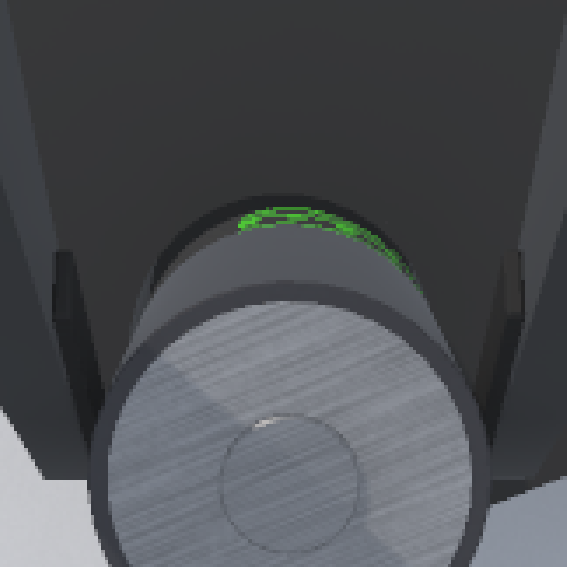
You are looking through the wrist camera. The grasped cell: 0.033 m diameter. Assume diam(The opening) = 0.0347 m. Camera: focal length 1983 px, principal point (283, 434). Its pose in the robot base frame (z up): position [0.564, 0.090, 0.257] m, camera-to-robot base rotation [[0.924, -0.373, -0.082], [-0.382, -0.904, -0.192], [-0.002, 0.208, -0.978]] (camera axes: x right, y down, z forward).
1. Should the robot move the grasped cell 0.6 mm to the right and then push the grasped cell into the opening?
Not yet. That move goes the wrong way. Move the grasped cell 0.6 mm to the left. Then slide it straight in.
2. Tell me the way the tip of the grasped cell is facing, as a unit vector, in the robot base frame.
[0.00, 0.00, -1.00]
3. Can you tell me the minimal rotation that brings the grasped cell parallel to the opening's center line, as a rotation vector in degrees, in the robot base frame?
[0, 0, 0]
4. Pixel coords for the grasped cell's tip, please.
(287, 355)
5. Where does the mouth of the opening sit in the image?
(282, 345)
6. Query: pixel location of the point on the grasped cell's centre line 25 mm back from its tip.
(288, 398)
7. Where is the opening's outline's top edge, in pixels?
(282, 193)
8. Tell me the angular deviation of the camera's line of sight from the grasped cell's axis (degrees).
9.8
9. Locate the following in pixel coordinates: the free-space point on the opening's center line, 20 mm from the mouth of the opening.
(281, 376)
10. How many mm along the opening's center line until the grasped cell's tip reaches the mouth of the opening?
Unclear from nearly end-on: probably 0 to 15 mm. A side view would settle it.
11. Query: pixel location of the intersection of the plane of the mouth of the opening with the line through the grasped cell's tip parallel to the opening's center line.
(287, 345)
